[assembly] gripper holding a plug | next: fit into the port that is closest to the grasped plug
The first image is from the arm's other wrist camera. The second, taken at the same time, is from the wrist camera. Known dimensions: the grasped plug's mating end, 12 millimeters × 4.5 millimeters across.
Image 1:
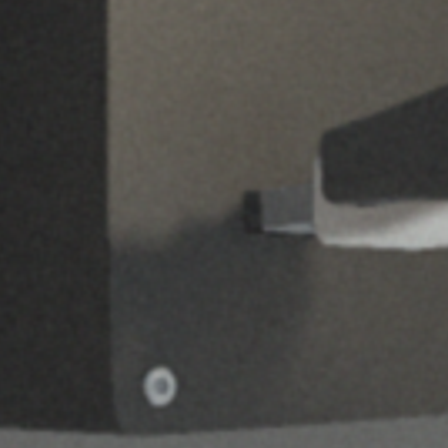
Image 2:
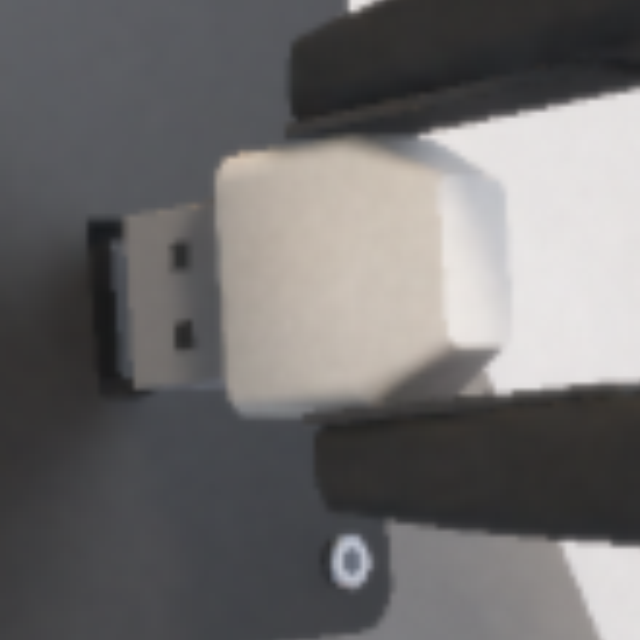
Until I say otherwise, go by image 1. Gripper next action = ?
It's lined up and straight, so guide it straight in.

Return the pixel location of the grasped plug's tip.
(300, 213)

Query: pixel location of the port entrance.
(284, 214)

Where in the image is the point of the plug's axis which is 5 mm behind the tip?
(328, 209)

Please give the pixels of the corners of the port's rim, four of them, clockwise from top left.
(242, 190), (323, 196), (324, 237), (243, 233)

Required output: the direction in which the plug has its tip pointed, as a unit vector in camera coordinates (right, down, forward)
[-0.72, 0.06, 0.69]

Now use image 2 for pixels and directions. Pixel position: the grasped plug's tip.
(151, 304)

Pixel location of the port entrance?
(121, 307)

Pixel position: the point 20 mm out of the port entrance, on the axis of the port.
(323, 275)

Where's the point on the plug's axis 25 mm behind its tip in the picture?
(416, 269)

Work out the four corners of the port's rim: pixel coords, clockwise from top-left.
(86, 216), (142, 218), (155, 396), (99, 398)

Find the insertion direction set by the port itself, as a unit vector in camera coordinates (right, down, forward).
[-0.73, 0.06, 0.68]

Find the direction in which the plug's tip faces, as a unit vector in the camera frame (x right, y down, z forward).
[-0.73, 0.04, 0.68]

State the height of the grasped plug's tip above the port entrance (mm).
3.0 mm

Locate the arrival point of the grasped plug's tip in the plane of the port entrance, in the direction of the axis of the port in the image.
(123, 308)

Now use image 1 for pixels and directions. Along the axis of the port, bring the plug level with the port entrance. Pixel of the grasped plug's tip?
(284, 215)
